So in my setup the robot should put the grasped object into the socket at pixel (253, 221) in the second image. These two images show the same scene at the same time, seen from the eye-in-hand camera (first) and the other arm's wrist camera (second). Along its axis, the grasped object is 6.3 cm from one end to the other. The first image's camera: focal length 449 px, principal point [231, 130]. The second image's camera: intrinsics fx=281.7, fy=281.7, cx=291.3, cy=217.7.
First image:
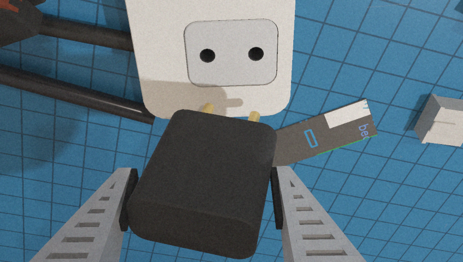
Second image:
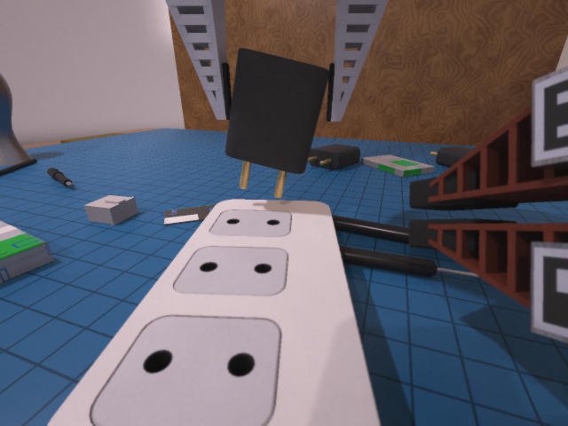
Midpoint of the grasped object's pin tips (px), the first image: [232, 110]
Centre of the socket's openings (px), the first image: [231, 54]
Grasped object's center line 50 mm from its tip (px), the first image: [201, 199]
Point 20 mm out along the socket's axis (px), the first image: [232, 81]
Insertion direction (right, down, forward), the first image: [-0.01, -0.61, 0.80]
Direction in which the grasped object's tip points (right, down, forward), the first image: [0.20, -0.61, 0.77]
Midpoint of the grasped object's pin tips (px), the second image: [260, 192]
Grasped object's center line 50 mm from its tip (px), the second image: [279, 91]
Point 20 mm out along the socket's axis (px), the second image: [251, 180]
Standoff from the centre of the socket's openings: 7 mm
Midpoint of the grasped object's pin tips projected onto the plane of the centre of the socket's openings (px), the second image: [260, 205]
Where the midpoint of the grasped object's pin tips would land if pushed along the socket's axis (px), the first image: [231, 100]

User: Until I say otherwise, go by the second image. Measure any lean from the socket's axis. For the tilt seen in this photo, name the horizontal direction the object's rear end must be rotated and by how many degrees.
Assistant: Left, 12°

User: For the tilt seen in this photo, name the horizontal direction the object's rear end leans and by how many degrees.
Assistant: Right, 12°

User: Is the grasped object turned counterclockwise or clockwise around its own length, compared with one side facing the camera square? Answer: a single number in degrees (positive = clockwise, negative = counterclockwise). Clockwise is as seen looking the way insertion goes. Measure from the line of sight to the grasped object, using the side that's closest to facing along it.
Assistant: +10

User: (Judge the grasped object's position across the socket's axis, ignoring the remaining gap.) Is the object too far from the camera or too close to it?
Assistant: Too far from the camera, by 21 mm.

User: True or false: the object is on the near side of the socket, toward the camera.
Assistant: False

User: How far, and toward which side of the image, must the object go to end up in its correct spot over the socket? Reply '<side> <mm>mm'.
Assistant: left 4mm

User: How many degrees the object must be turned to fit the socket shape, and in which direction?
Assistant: 6° counterclockwise

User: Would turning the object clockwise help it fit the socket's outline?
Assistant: No.

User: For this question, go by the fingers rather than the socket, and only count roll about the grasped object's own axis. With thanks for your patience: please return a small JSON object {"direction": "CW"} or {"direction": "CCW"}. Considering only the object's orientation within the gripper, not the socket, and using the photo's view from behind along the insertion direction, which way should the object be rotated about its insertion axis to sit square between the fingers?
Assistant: {"direction": "CCW"}
